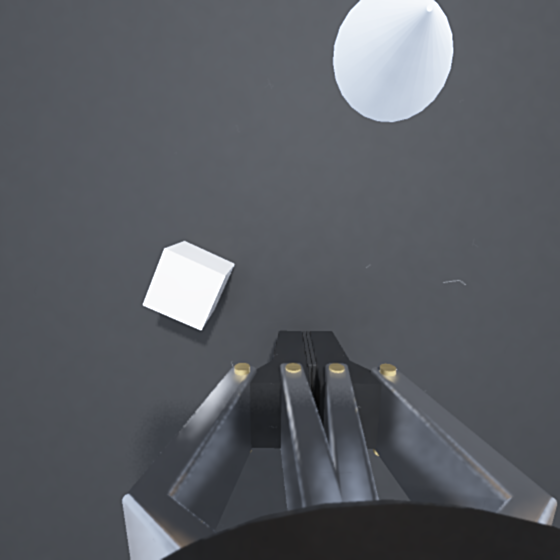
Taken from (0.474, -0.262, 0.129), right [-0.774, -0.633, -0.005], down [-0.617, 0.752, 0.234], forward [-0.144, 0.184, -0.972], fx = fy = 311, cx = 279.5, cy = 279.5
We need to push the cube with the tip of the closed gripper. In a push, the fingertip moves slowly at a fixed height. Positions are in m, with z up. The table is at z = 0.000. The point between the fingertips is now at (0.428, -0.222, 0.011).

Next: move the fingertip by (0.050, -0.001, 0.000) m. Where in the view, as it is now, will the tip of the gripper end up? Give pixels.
(209, 278)

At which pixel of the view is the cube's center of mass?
(192, 282)

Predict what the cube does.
It slides, and turns counterclockwise by about 25° (seen from above).

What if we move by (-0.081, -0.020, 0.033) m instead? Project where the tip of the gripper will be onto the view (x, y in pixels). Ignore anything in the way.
(533, 500)

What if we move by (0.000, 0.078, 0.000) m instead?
(194, 475)
